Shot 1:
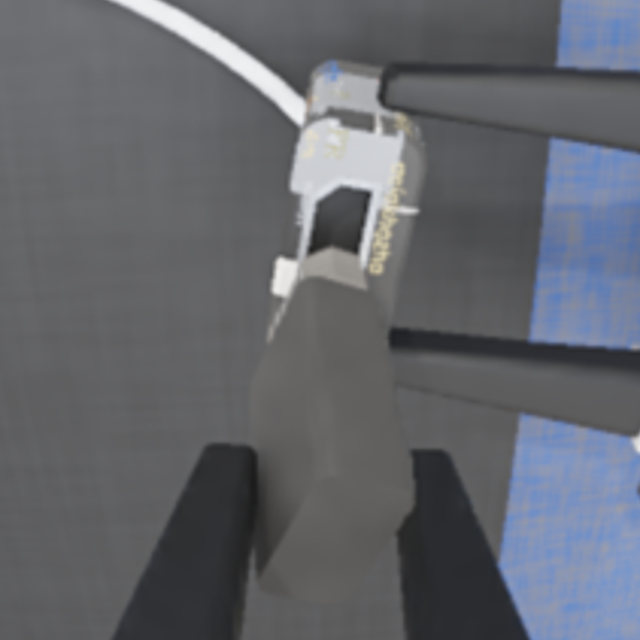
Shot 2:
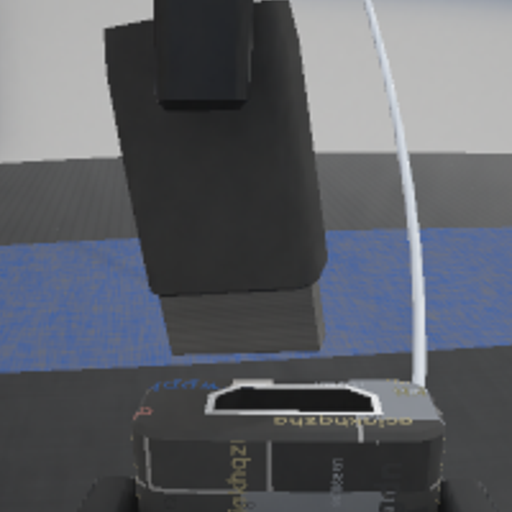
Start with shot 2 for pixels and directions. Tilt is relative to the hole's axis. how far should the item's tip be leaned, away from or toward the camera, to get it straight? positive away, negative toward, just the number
-6°
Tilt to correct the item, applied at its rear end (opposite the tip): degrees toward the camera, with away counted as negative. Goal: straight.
-6°
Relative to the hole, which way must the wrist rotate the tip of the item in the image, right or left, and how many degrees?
Left, 9 degrees
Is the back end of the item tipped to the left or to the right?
left
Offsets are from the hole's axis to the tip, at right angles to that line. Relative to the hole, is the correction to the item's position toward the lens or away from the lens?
Toward the lens
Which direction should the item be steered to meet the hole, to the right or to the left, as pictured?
It should be steered to the right.
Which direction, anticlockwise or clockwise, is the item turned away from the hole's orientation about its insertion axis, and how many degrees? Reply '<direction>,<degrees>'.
clockwise,12
